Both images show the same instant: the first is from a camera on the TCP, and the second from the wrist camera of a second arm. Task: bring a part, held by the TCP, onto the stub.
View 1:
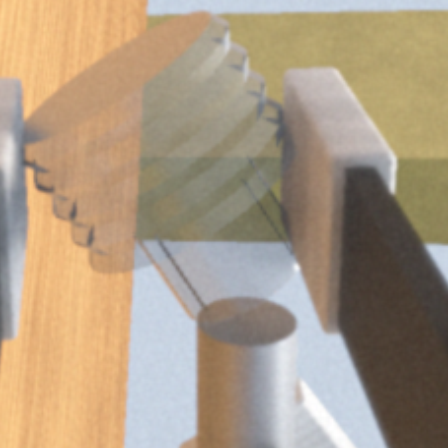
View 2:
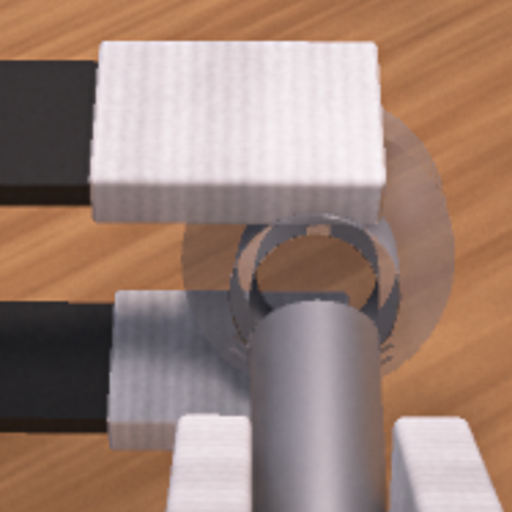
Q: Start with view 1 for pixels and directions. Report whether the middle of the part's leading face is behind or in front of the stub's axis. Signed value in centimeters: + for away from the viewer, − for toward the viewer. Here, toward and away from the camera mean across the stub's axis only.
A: 0.00
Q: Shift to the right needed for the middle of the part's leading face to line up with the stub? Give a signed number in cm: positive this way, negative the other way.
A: 0.01
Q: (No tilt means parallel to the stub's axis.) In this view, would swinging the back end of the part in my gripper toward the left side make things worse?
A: Yes
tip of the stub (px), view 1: (246, 320)
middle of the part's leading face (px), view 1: (246, 278)
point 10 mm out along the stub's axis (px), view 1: (247, 258)
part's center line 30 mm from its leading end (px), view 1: (132, 108)
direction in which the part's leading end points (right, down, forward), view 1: [0.56, 0.81, 0.18]
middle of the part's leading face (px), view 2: (314, 298)
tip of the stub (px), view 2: (314, 342)
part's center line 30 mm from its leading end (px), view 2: (319, 230)
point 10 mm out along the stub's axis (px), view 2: (313, 276)
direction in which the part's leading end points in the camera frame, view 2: [-0.11, 0.41, -0.91]
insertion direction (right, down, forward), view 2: [-0.04, 0.83, -0.56]
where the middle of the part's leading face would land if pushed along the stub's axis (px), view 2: (315, 343)
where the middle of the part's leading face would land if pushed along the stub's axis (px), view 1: (245, 320)
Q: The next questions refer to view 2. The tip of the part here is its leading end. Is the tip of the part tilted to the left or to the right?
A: The tip is tilted to the left.
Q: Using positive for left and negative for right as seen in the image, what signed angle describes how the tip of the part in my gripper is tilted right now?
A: 2°
